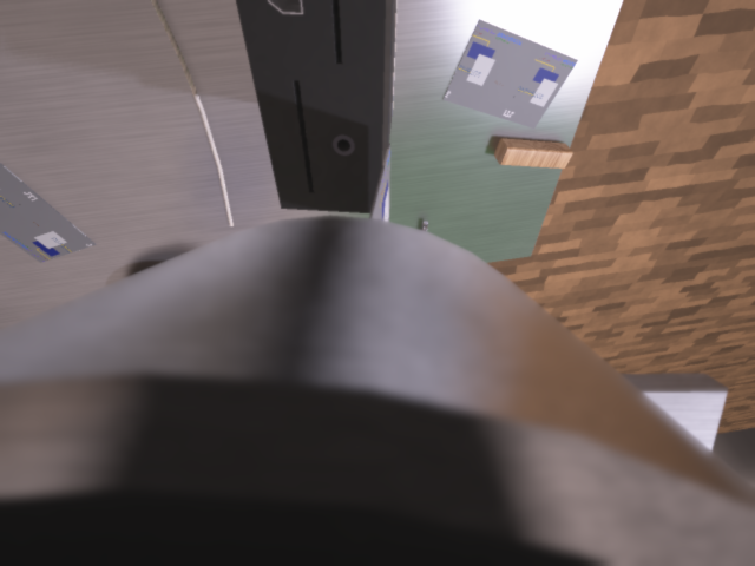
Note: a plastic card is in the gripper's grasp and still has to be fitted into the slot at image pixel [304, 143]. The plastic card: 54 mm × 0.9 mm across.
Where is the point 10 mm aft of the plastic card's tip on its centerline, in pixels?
(386, 208)
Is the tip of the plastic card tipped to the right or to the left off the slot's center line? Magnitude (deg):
Right, 4.5 degrees
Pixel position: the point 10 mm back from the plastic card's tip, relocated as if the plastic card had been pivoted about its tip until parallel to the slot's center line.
(387, 208)
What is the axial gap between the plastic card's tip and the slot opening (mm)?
9 mm
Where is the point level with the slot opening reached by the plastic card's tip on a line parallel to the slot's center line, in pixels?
(389, 184)
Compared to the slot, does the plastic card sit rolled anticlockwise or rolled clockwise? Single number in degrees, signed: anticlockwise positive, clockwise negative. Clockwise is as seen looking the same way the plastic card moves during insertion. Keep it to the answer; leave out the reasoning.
1.3
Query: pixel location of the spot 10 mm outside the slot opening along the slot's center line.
(300, 155)
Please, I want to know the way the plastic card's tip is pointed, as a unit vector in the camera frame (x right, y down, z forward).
[0.14, -0.74, 0.66]
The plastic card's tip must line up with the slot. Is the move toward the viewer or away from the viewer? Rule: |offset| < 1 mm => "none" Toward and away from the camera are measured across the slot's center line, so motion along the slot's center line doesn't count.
Toward
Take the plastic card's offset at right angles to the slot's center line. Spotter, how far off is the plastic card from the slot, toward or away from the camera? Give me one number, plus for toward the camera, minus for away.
-10 mm
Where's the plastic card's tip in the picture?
(388, 195)
